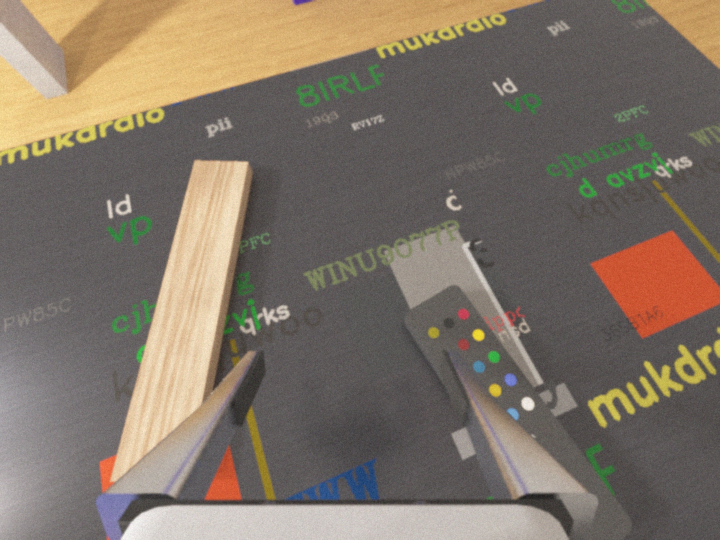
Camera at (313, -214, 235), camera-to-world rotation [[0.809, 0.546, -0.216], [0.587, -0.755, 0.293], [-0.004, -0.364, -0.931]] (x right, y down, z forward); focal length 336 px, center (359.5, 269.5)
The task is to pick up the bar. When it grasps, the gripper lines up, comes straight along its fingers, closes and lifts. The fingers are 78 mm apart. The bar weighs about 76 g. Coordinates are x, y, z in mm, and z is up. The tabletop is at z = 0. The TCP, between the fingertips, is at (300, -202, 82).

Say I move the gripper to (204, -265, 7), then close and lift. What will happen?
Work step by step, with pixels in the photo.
Open fingertips: (123, 364) and (241, 364)
Their height above the table: 7 mm
Way in: clear.
The fingers overlap it by 13 mm from their tips.
Width at the pads: 43 mm
Once gripped, the pads press on it head-on.
Weight: about 76 g
Center of mass: (195, 296)
The pads can hold that.
Answer: It's held firmly, and lifts cleanly.

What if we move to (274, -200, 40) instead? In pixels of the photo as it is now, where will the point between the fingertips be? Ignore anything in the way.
(321, 338)

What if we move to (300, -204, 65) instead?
(351, 367)

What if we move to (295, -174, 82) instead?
(380, 304)

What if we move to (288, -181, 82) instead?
(358, 307)
